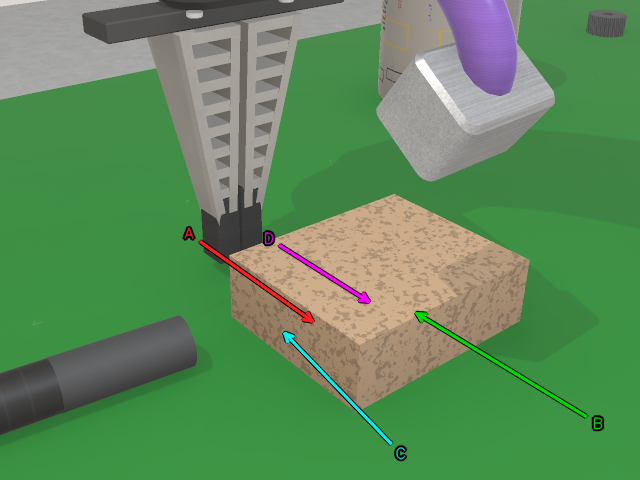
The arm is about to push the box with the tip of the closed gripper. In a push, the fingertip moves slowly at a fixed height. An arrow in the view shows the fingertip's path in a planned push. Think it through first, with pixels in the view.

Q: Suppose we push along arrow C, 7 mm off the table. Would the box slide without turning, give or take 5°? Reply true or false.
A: Center of mass: (377, 288)
Path: (390, 443) to (284, 333)
Looking along the push, its line passes 35 mm left of the center of mass.
Pushing on the left turns it clockwise.
Answer: false
